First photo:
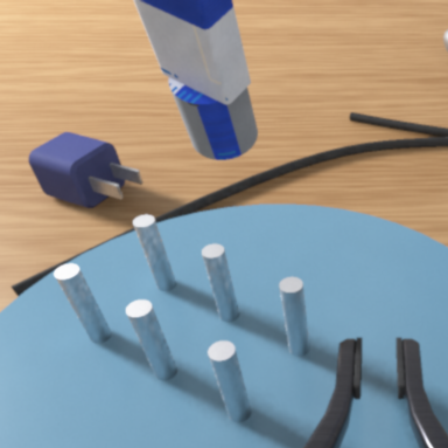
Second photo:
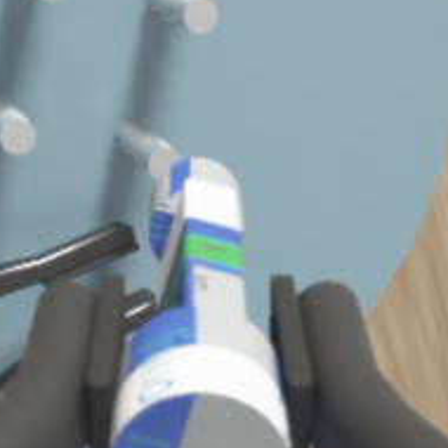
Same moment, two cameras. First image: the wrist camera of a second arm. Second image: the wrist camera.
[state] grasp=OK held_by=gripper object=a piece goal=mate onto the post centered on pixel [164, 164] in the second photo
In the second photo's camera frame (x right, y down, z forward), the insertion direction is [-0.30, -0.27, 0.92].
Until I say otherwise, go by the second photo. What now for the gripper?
Swing the piece's rear end 17 degrees right and 5 degrees up in the image, pivoting on its leading end. Move the piece 7.5 mm right and 5.5 mm down in the image. Then guide it straight on.
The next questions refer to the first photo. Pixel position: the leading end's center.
(225, 135)
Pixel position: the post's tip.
(291, 284)
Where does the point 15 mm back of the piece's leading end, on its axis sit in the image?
(201, 61)
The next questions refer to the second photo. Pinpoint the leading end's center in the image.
(195, 199)
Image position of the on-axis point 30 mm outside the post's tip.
(222, 212)
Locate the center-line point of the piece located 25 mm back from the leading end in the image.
(196, 275)
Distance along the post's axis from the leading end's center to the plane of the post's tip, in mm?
40.5 mm
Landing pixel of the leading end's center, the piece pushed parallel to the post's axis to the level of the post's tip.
(120, 135)
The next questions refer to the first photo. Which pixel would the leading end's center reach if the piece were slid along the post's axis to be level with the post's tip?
(257, 300)
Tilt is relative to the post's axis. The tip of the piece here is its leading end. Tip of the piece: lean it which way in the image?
Left
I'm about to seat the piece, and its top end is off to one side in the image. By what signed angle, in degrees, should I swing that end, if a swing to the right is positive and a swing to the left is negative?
4°
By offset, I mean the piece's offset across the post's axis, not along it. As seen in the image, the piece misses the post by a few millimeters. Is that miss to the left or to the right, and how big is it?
To the left, 8.5 mm
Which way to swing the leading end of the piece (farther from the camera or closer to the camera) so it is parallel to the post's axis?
closer
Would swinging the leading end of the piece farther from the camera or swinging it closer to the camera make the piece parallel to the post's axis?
closer
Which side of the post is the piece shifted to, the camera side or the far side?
The camera side, 3.8 mm.
